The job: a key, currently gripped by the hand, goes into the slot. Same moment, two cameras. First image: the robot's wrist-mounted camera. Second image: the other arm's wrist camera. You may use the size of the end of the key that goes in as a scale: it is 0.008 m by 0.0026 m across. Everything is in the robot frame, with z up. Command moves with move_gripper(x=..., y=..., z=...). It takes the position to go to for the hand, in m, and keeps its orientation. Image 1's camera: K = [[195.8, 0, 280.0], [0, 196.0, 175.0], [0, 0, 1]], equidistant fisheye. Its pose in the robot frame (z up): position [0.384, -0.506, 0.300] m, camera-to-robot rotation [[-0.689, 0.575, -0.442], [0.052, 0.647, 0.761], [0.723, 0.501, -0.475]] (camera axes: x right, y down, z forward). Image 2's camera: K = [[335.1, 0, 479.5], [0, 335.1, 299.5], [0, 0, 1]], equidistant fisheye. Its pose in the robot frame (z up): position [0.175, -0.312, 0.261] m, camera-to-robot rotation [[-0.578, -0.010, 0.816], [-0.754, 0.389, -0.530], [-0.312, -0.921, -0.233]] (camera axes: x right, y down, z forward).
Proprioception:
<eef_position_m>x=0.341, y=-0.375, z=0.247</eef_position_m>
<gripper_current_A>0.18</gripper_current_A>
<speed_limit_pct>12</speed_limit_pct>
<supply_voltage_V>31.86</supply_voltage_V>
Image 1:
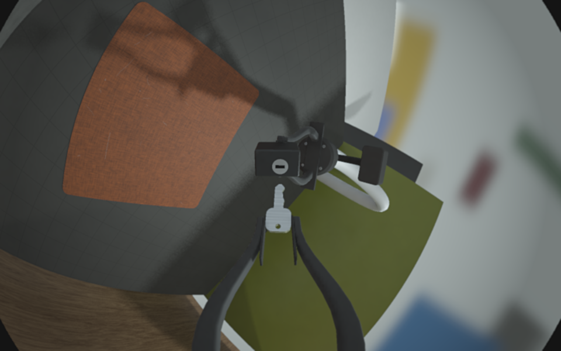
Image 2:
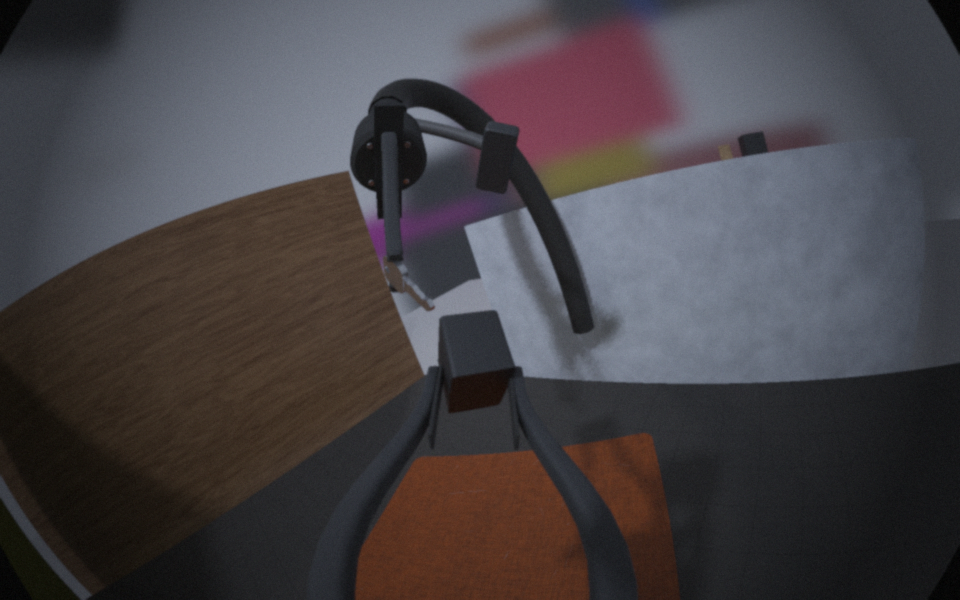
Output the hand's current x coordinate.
0.341 m
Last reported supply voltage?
31.86 V
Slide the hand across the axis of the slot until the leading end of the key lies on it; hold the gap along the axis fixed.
move_gripper(x=0.338, y=-0.384, z=0.244)
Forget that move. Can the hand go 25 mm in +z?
move_gripper(x=0.341, y=-0.375, z=0.272)
